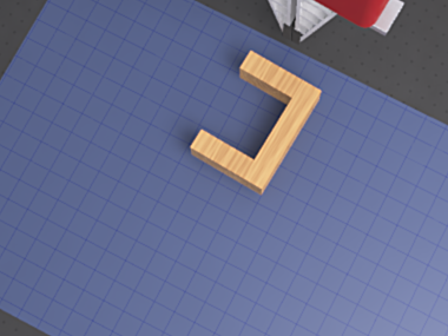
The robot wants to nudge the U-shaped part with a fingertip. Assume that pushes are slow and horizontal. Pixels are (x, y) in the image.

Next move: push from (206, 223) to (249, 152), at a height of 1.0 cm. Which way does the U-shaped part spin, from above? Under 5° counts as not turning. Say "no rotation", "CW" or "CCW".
no rotation

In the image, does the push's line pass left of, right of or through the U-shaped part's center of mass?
Through it

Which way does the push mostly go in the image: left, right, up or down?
up
